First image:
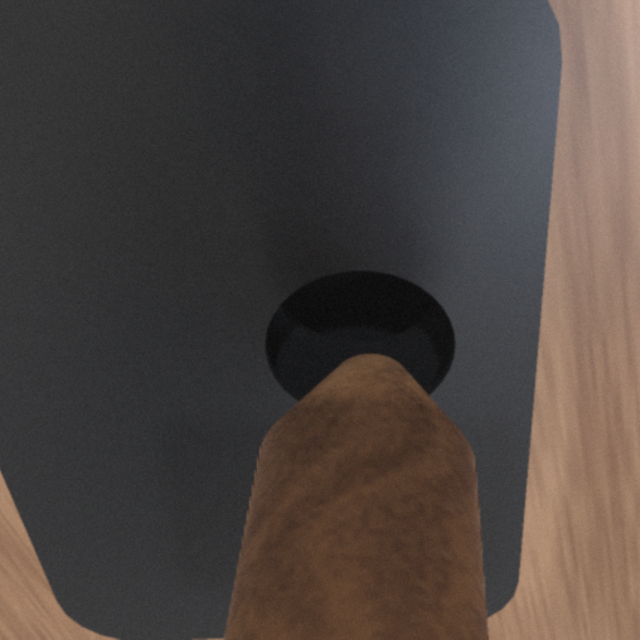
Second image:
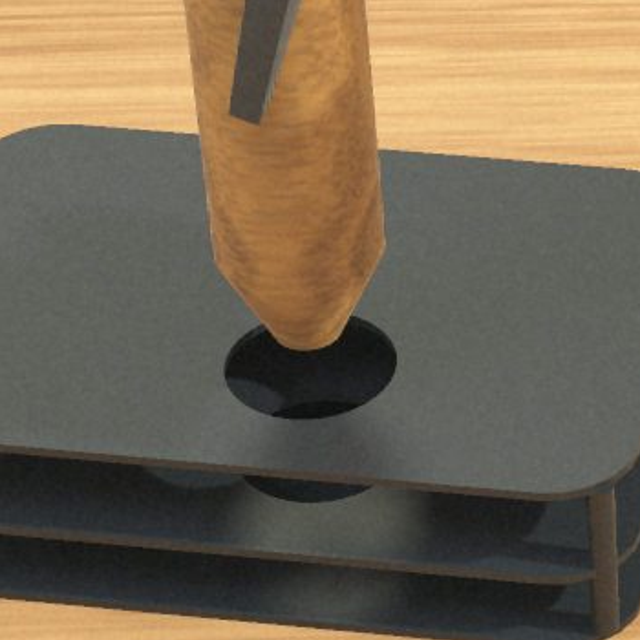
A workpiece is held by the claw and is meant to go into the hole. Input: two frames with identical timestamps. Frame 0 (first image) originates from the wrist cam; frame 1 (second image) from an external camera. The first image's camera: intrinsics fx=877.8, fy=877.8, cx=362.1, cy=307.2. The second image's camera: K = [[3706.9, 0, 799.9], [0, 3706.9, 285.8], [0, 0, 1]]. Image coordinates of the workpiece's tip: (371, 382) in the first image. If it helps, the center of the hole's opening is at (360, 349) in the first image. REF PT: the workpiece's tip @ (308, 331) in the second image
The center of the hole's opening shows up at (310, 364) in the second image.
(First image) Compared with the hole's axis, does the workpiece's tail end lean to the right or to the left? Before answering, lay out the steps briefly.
Tip at (371, 382)
30 mm back along its center line: (362, 542)
If it were straight, that would be at (375, 539)
The difference has a component of 13.6 px to the left
At about 7.84 px/mm, that's 13.6 / 7.84 = 1.7 mm
Its tail end leans asin(1.7 / 30) = 3° that way, so its tip points to the right
=> Left
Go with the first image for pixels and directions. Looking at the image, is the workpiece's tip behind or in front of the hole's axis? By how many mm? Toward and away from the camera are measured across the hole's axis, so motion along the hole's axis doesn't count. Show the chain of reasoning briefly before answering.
The first image: tip at (371, 382), hole at (360, 349)
The second image: tip at (308, 331), hole at (310, 364)
Let g be the gap along the axis, d the offset away from the first image's camera, and s the offset to the right in the first image
s ≈ 1.7 mm
In the first image it looks 5.2 mm out along the axis: 0.63 g + 0.77 d - 0.01 s = 5.2
In the second image it looks 0.2 mm across the axis (right is positive): -0.94 d - 0.33 s = 0.2
Solving: g = 9.3 mm, d = -0.8 mm
=> In front, 0.8 mm
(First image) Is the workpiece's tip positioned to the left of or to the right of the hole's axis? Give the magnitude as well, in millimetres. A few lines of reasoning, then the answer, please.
Tip at (371, 382), hole at (360, 349)
Gap along the axis ≈ 9.1 mm
Pushed straight in, it lands at (370, 345)
Its miss has a component of 10.1 px to the right
Scale that way ≈ 6.12 px/mm
Offset = 10.1 / 6.12 = 1.7 mm
=> Right, 1.7 mm
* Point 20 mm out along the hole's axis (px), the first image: (361, 436)
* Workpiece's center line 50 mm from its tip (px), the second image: (283, 91)
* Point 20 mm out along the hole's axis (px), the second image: (301, 276)
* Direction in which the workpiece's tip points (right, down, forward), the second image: [0.01, 0.83, 0.56]
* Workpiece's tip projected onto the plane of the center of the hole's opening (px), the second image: (312, 370)
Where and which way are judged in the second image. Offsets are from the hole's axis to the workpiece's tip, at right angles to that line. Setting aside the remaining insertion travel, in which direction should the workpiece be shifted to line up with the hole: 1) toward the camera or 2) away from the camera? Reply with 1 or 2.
2
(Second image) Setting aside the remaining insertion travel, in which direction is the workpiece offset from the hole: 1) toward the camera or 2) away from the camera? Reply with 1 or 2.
1
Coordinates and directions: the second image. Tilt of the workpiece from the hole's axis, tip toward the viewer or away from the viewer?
Toward
